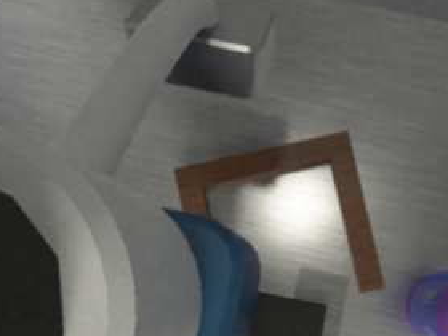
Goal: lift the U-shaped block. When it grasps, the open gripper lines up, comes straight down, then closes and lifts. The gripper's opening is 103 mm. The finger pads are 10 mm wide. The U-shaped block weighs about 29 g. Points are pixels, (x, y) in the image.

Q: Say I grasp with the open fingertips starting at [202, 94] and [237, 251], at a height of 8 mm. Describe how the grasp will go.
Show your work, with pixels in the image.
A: Way in: clear.
The fingers overlap it by 4 mm from their tips.
Width at the pads: 14 mm
Once gripped, the pads press on it head-on.
Weight: about 29 g
Center of mass: [274, 209], 42 mm horizontally from the middle of where it's gripped
The pads can hold that.
Answer: It's held firmly, and lifts cleanly.
